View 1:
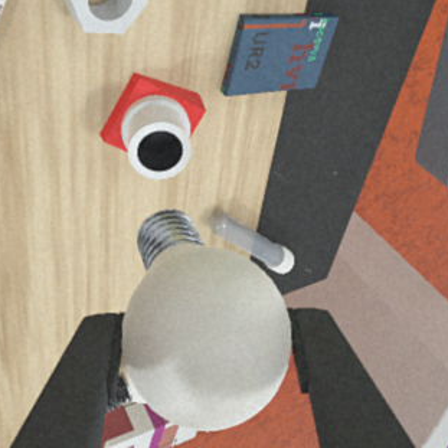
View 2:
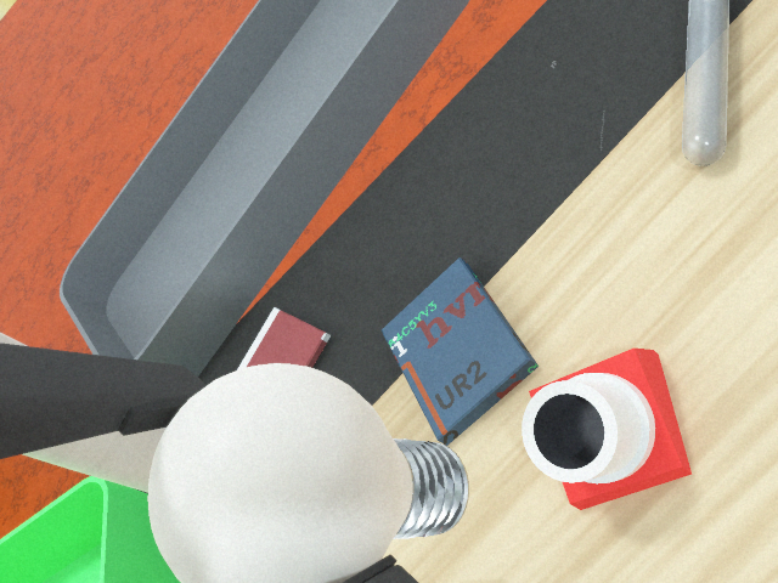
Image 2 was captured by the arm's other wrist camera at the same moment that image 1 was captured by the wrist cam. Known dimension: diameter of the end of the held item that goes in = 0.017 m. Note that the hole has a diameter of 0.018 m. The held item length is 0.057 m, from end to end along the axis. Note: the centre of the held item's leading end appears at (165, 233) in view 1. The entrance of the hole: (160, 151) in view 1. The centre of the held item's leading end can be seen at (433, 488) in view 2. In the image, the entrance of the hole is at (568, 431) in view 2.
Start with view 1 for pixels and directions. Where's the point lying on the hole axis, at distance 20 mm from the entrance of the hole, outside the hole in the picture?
(164, 177)
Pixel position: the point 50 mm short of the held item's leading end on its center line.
(223, 375)
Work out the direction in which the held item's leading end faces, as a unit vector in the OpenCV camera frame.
[-0.29, -0.37, 0.88]
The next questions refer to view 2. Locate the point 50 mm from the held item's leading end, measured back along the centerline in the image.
(215, 488)
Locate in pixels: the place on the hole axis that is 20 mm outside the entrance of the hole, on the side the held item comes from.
(533, 435)
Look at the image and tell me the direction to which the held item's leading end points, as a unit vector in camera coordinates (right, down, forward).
[0.63, 0.17, 0.75]
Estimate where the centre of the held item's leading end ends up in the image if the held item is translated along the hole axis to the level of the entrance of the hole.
(564, 461)
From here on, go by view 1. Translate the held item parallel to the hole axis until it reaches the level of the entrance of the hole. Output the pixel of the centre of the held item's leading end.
(149, 137)
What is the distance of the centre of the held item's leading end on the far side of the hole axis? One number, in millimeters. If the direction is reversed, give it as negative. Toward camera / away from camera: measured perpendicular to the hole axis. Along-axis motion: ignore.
-7
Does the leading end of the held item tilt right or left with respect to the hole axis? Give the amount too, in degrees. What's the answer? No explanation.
Left, 8 deg
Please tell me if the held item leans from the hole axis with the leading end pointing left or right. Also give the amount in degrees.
Left, 8 deg
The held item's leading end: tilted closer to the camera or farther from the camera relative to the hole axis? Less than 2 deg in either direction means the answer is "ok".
ok
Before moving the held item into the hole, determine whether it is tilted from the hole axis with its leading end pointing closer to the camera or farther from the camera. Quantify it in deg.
Closer, 1 deg
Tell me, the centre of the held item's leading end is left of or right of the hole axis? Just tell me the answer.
Left
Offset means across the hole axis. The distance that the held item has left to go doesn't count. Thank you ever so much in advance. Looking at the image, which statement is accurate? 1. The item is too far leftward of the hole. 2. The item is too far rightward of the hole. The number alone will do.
1
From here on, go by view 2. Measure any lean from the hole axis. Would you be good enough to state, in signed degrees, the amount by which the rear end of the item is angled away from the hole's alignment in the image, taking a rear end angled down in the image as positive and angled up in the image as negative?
-6°
